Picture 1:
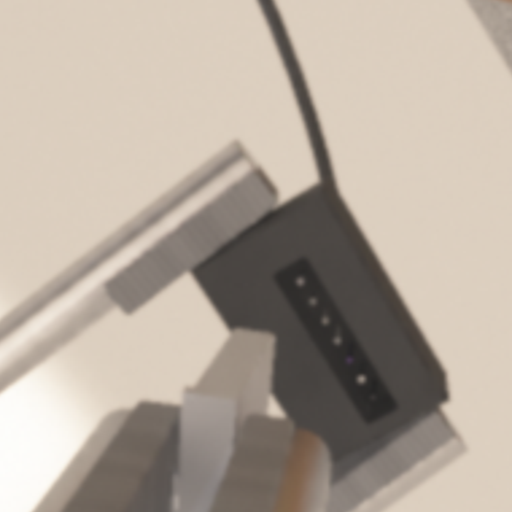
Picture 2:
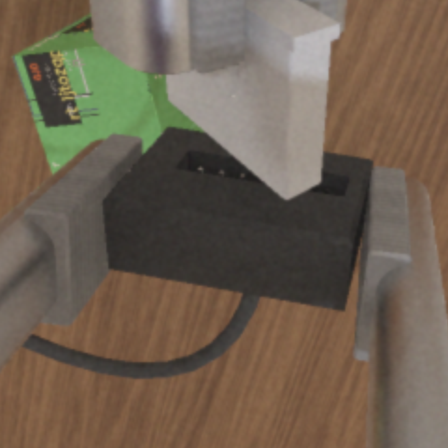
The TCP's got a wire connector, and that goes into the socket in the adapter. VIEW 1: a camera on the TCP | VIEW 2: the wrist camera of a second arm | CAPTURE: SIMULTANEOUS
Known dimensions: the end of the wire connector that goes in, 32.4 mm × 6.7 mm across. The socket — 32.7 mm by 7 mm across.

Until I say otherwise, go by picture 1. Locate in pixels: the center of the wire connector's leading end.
[247, 422]
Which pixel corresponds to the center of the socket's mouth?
[337, 343]
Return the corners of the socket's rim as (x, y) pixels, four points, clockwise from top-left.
[270, 275], [305, 255], [400, 408], [366, 426]
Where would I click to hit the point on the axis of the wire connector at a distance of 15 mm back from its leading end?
[223, 467]
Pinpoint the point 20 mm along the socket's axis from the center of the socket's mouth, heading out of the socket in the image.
[328, 383]
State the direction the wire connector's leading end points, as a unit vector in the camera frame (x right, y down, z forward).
[0.10, -0.38, 0.92]
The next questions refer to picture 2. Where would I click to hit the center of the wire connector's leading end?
[239, 138]
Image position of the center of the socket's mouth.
[263, 172]
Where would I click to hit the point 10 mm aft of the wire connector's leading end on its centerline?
[238, 84]
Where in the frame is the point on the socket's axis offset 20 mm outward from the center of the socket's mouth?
[267, 78]
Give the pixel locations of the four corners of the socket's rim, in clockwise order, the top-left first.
[188, 149], [350, 176], [344, 197], [174, 168]
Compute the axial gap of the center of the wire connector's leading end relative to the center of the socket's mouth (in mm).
16.6
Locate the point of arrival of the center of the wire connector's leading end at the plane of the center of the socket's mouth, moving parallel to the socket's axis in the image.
[238, 222]
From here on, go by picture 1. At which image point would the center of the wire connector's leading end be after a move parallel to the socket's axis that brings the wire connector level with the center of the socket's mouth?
[261, 385]
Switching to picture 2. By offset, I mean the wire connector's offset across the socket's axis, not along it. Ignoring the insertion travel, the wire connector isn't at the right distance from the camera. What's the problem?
It's too close to the camera.
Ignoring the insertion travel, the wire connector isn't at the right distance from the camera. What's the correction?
Move it farther from the camera.
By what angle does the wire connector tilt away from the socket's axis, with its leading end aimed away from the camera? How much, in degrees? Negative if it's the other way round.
+5
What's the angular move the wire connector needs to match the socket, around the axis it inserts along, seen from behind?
37 degrees counterclockwise
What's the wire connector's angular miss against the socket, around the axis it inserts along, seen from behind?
37 degrees clockwise
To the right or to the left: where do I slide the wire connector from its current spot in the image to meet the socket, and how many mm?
To the right, 4.4 mm
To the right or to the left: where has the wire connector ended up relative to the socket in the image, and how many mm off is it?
To the left, 4.4 mm
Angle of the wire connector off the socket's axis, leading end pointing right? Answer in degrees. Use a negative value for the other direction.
+1
